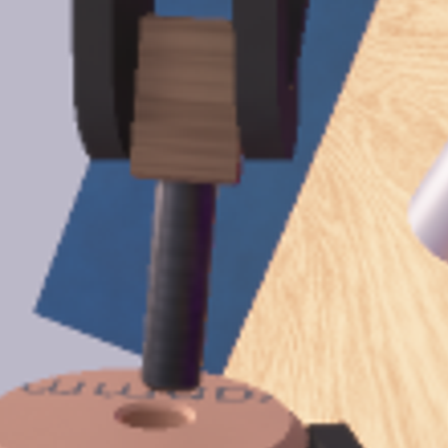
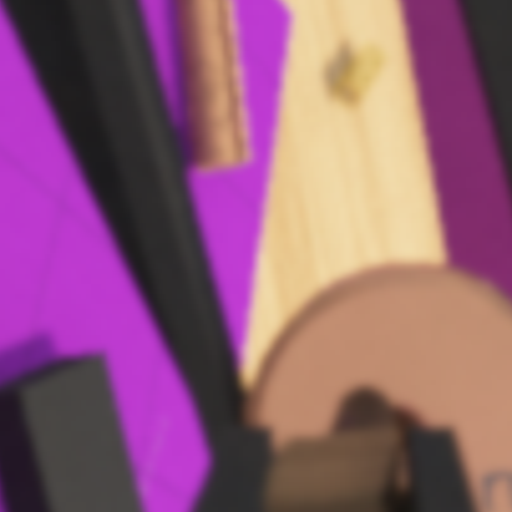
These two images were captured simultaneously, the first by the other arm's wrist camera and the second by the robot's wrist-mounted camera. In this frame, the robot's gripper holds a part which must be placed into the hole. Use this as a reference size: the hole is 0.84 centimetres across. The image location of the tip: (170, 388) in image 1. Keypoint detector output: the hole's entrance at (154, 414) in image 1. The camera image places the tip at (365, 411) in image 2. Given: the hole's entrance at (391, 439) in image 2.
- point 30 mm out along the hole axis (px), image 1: (155, 165)
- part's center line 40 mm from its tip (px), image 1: (198, 37)
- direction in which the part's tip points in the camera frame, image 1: [-0.08, 0.99, 0.07]
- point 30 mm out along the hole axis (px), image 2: (386, 496)
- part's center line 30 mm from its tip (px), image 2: (342, 506)
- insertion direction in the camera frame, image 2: [0.07, -0.03, 1.00]
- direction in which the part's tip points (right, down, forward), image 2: [0.11, -0.18, 0.98]
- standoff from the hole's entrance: 5.0 mm
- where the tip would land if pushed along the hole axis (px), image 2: (367, 404)
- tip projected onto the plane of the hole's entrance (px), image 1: (169, 429)

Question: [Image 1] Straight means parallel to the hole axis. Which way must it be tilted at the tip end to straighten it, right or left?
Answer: right

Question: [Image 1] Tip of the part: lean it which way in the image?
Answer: Right

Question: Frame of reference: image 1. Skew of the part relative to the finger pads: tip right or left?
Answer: left

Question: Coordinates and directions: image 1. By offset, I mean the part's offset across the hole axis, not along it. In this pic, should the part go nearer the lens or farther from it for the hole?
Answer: Farther

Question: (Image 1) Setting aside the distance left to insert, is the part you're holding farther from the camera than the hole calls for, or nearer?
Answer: Nearer

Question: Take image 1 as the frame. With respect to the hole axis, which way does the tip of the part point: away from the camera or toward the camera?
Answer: toward

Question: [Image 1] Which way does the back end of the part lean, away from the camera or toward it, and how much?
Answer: Away from the camera, 8 degrees.

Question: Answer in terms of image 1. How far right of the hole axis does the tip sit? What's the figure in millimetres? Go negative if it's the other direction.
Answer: 1.8

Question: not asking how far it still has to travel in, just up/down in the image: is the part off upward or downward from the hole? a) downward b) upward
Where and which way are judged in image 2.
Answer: b

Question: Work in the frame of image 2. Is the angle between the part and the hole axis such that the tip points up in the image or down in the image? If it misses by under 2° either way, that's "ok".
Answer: up

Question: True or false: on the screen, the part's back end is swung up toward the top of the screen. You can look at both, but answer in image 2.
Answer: False
